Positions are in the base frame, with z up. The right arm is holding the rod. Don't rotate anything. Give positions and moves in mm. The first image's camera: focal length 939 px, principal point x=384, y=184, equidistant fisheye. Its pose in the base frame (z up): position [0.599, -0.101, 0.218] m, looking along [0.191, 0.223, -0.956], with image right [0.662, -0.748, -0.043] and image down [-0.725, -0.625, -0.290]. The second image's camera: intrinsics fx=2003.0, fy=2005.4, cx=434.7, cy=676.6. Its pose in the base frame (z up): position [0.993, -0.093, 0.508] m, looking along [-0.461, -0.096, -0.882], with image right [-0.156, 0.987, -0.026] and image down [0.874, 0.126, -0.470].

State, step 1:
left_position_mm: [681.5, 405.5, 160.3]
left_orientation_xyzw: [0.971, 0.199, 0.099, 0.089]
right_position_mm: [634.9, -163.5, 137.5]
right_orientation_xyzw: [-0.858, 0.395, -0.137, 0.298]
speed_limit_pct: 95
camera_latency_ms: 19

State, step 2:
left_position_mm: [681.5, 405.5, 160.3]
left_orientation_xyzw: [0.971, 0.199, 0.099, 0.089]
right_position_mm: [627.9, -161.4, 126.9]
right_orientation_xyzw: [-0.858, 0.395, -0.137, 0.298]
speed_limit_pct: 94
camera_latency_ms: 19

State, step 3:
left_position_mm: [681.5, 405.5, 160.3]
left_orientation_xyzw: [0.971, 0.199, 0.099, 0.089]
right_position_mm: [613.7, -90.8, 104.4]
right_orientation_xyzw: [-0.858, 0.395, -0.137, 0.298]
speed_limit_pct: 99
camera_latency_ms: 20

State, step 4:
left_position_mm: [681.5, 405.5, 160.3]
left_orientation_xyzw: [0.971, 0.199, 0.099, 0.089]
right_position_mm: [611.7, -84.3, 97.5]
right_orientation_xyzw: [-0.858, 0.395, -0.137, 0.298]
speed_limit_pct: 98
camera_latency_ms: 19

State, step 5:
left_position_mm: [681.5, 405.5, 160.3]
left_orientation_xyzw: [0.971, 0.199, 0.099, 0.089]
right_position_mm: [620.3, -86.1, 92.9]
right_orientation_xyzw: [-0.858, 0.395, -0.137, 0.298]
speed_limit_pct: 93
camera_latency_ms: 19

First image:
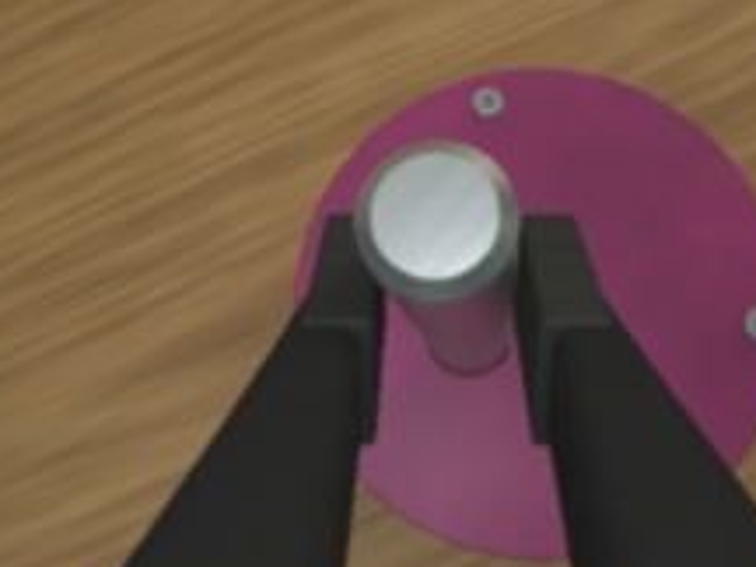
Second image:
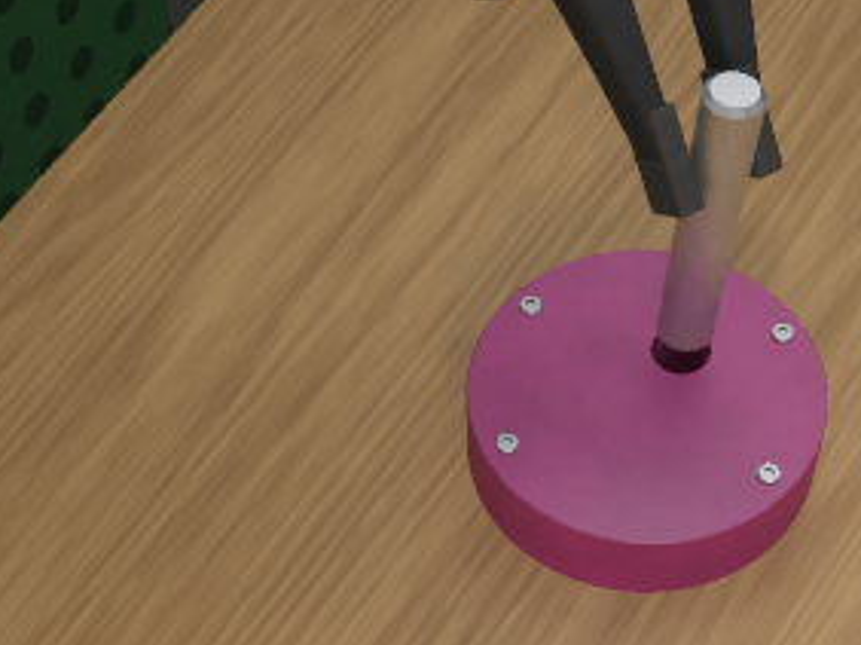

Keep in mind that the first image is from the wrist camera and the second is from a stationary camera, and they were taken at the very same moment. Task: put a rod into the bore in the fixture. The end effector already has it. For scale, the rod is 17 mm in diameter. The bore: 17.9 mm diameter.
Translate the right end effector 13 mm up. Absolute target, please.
[620.3, -86.1, 105.9]
